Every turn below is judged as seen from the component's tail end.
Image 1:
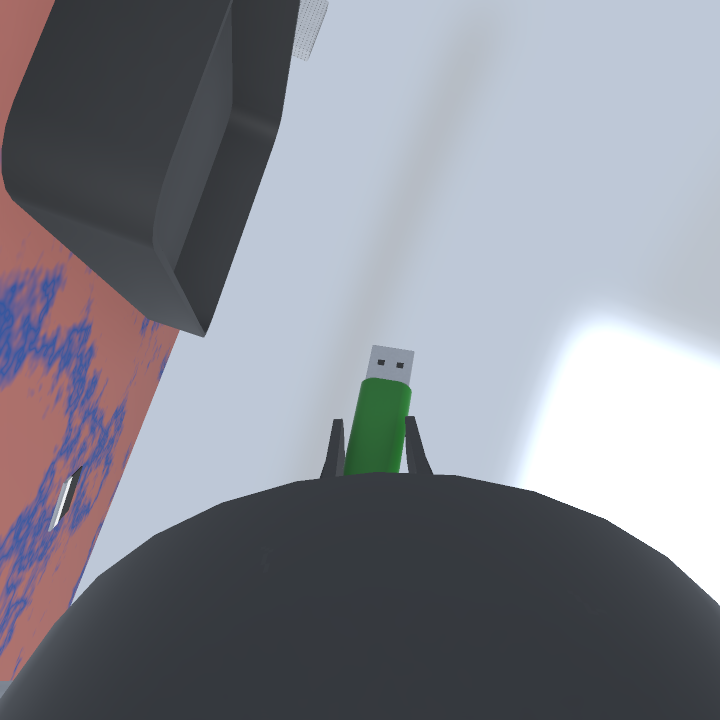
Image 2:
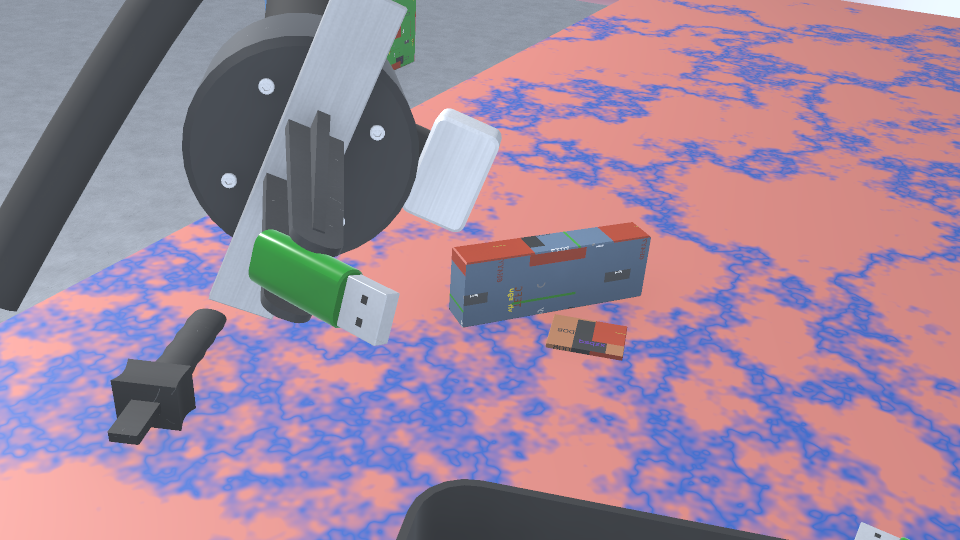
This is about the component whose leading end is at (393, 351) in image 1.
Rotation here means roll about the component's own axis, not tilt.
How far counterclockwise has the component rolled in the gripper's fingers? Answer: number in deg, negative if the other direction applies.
-3
